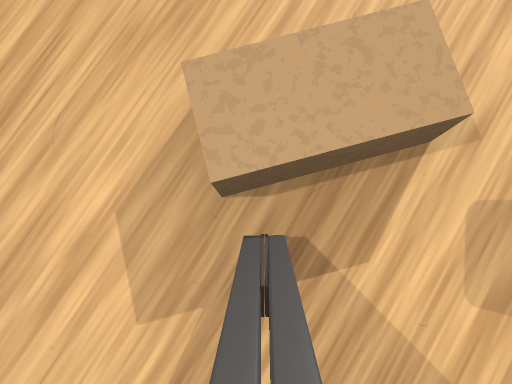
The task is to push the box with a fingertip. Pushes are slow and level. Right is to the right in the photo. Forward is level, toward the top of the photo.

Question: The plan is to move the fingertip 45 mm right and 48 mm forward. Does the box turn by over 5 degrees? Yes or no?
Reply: Yes

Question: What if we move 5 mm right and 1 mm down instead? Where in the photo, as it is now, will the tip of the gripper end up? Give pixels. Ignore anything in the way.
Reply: (279, 249)

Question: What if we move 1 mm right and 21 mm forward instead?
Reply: (267, 186)
